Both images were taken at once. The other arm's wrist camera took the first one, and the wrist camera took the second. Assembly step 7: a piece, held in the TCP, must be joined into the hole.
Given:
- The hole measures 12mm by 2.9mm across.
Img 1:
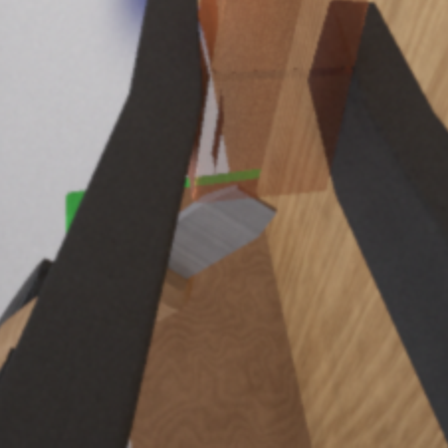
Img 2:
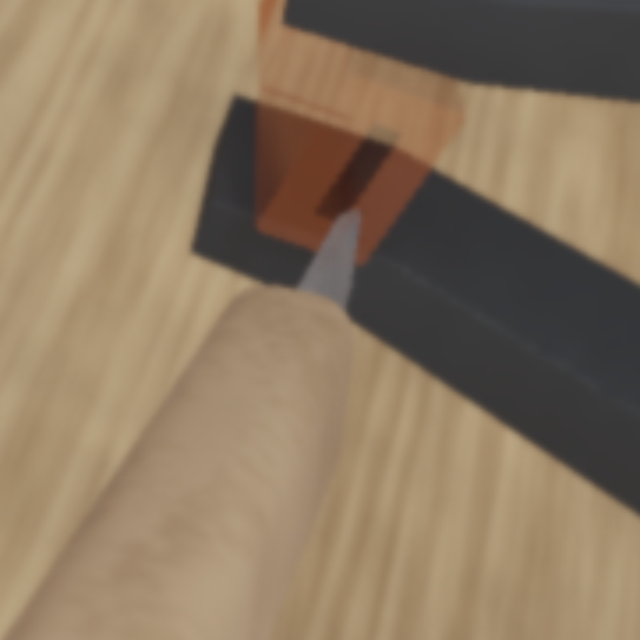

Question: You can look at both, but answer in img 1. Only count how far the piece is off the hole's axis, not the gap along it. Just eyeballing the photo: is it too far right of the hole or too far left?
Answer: It's too far right.
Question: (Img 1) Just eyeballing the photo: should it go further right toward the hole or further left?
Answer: It should go further left.
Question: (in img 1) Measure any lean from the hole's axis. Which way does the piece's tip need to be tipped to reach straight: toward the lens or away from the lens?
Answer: Away from the lens, by 12°.
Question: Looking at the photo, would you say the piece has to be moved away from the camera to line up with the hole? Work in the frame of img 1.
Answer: No
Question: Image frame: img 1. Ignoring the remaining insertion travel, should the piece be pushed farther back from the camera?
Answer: No.
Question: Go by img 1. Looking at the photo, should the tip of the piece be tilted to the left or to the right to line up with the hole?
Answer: To the left.
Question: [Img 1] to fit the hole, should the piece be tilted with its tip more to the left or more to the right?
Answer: left
